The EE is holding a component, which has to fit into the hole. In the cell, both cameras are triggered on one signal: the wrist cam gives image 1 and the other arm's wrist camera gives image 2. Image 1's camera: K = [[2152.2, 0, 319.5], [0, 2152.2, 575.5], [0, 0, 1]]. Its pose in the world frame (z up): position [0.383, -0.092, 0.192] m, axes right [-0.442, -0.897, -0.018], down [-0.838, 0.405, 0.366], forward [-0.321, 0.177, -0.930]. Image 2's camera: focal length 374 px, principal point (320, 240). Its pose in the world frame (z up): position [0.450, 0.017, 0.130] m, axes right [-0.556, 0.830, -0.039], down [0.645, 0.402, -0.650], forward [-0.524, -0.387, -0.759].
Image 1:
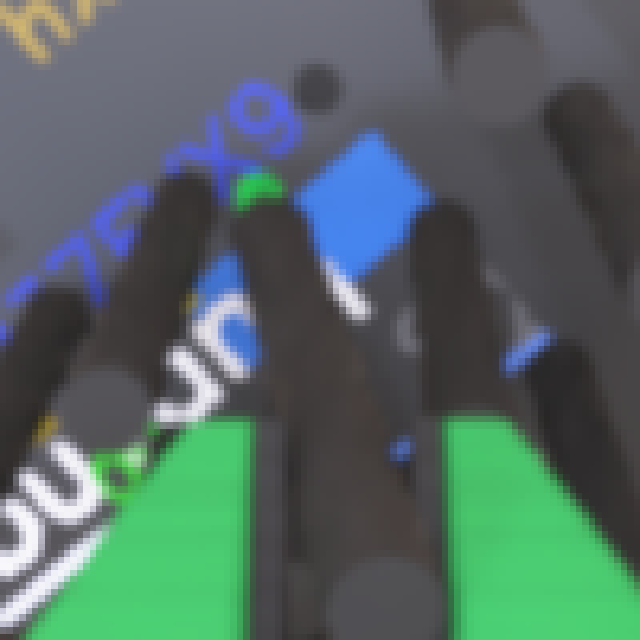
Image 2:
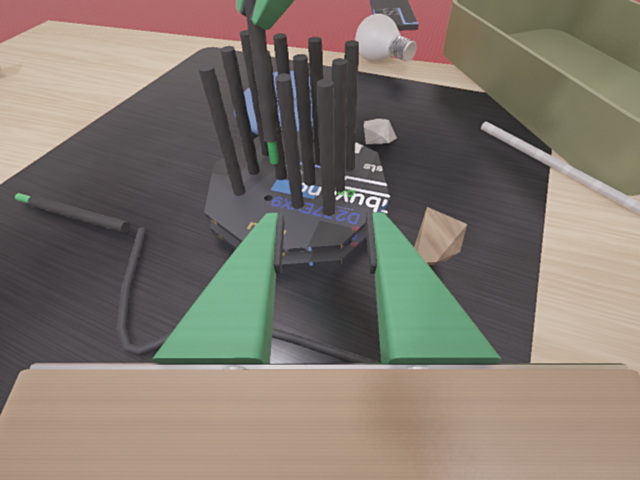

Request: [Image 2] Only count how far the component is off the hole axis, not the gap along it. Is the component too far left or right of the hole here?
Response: right

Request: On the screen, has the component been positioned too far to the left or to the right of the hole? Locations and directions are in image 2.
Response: It has been positioned too far to the right.

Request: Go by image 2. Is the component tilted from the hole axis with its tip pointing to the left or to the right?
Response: Left

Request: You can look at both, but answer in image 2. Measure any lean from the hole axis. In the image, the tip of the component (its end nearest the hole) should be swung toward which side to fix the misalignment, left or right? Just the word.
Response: right

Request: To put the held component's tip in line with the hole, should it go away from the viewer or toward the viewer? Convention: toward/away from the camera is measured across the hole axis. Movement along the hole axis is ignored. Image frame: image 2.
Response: Away

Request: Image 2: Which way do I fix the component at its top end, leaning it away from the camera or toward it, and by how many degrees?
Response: Toward the camera, 8.2°
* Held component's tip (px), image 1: (259, 195)
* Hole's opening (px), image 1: (317, 88)
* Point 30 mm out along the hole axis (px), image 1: (309, 155)
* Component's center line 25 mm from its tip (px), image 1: (291, 302)
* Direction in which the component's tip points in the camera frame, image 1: [-0.11, -0.43, 0.90]
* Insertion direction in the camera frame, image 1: [0.02, -0.37, 0.93]
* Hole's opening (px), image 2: (268, 198)
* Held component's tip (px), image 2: (274, 161)
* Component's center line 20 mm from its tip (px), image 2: (268, 115)
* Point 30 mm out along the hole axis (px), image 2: (257, 143)
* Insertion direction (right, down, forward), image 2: [0.04, 0.65, 0.76]
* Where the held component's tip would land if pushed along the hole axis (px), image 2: (280, 199)
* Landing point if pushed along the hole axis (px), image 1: (270, 143)
